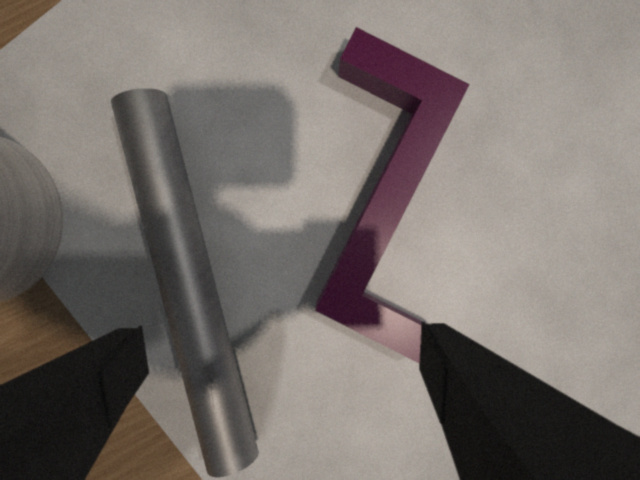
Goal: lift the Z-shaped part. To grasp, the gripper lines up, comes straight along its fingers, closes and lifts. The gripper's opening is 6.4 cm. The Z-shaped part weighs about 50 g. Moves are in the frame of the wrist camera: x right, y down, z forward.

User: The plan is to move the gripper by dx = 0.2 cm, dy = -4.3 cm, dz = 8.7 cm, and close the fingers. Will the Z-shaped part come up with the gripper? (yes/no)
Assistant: no

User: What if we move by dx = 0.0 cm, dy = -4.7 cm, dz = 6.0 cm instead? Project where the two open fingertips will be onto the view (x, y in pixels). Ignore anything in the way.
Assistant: (212, 184) and (381, 181)

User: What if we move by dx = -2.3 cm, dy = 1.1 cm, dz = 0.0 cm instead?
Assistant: (46, 398) and (320, 394)

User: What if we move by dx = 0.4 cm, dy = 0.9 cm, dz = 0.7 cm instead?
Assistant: (173, 377) and (429, 374)

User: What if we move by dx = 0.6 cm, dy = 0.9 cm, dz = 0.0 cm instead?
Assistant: (171, 388) and (445, 384)

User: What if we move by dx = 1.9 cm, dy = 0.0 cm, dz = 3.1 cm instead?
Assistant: (248, 323) and (456, 320)

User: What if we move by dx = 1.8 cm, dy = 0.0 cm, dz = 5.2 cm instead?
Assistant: (256, 311) and (435, 308)

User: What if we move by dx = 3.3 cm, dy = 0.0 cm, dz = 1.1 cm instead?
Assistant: (289, 338) and (535, 334)

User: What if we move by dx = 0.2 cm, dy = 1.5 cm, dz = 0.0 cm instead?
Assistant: (155, 413) and (429, 410)
